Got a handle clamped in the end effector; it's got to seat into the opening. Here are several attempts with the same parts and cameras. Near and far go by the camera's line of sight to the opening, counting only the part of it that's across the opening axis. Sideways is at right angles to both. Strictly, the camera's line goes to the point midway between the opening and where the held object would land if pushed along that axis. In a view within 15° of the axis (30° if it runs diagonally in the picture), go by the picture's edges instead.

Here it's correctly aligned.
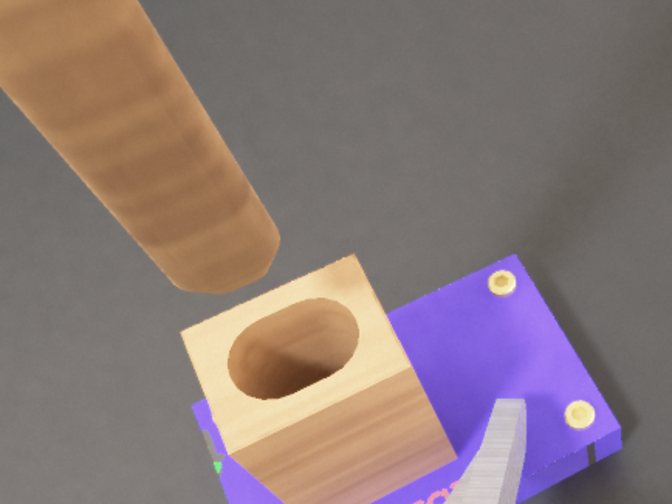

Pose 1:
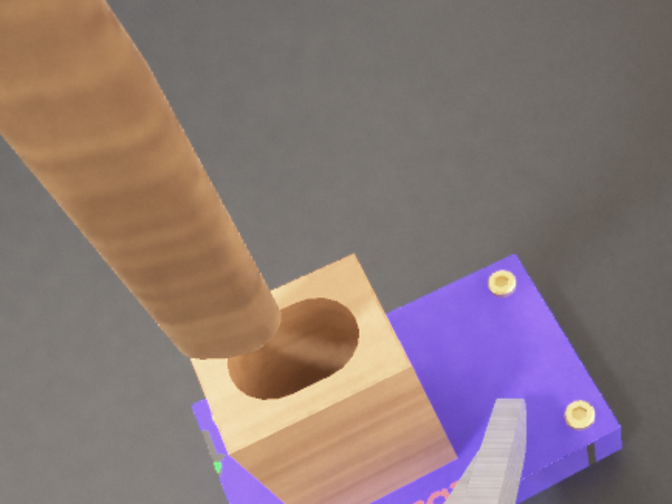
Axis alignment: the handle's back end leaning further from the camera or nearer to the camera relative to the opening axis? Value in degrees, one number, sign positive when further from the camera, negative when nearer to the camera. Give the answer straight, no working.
-4

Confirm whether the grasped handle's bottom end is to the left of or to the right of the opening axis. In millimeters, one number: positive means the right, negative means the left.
-5.2

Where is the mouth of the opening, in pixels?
(293, 347)

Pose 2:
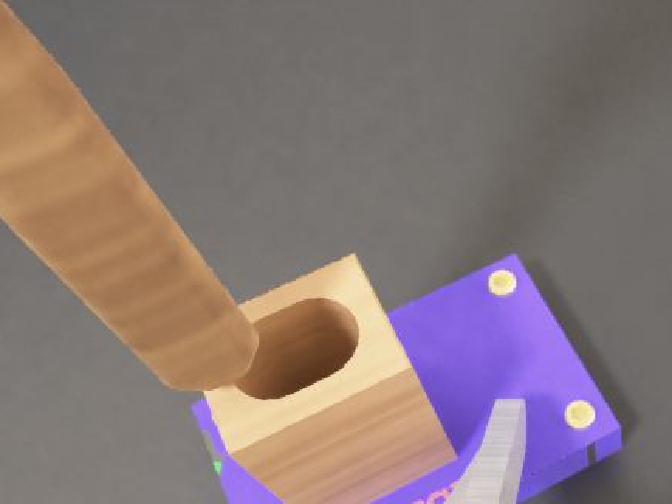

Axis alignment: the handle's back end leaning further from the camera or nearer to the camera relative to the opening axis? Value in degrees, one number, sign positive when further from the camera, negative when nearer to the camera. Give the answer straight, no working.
6

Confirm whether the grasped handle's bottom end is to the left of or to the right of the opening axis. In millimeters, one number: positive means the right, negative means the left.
-9.2

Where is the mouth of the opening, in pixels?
(293, 347)

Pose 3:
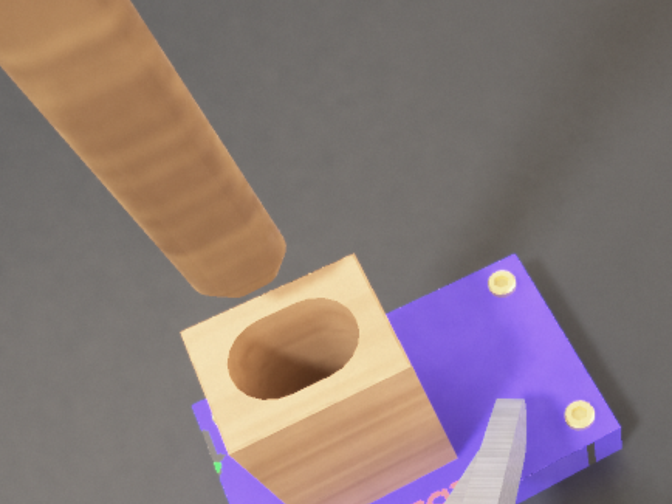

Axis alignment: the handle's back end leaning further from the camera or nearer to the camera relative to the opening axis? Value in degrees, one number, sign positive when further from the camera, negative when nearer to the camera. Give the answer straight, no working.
3

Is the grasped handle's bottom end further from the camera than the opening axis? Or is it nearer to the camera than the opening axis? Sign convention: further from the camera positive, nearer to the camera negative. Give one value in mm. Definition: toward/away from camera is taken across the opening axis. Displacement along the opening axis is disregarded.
8.7

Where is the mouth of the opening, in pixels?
(293, 347)

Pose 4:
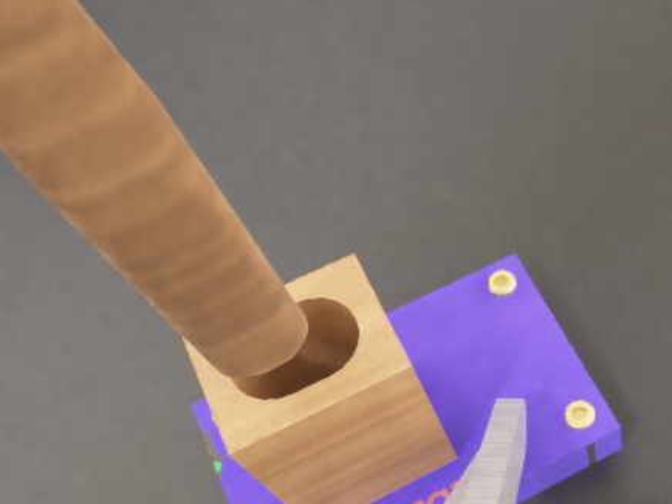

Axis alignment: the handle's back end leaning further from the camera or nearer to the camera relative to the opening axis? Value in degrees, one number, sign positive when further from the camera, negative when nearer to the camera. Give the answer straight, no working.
-2

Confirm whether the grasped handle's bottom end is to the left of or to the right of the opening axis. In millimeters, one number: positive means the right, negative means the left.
-3.0

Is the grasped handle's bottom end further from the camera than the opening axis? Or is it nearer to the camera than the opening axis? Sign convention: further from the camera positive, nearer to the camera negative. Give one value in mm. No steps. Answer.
-0.3

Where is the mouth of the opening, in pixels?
(293, 347)

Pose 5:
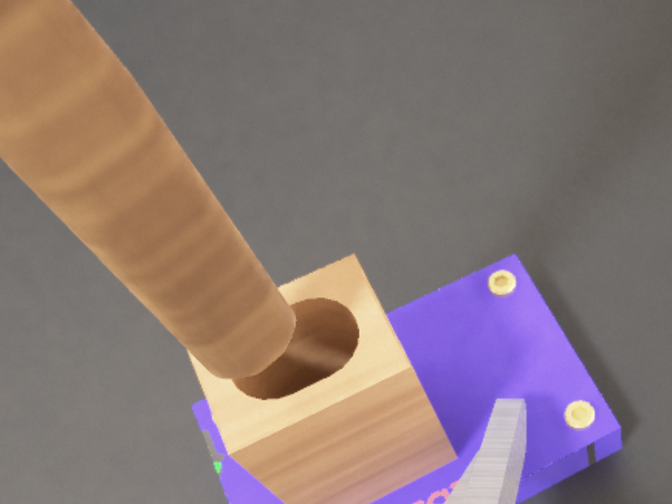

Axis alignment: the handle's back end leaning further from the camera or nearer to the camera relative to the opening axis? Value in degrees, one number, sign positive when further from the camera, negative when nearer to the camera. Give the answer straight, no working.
0

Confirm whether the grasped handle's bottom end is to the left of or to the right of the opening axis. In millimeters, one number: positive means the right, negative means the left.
-3.9

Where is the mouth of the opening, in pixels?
(293, 347)

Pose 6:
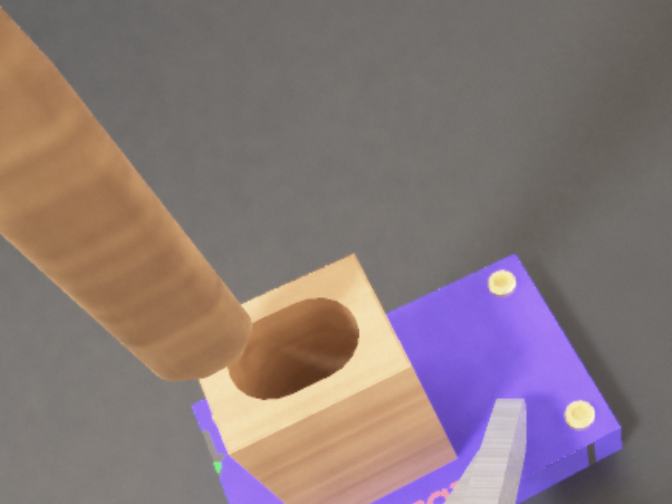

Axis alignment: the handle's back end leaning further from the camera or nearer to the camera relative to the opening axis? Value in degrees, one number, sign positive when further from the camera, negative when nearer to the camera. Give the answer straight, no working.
0

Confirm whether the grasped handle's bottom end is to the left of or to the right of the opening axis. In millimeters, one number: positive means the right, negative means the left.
-8.7

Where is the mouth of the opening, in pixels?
(293, 347)

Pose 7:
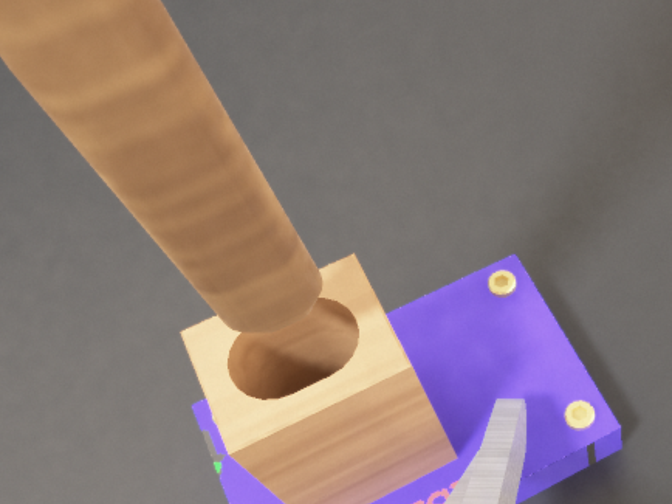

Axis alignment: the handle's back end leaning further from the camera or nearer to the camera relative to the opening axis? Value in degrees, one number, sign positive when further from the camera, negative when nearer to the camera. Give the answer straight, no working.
0

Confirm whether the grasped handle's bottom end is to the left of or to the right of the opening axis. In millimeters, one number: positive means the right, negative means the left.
1.6

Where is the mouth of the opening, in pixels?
(293, 347)
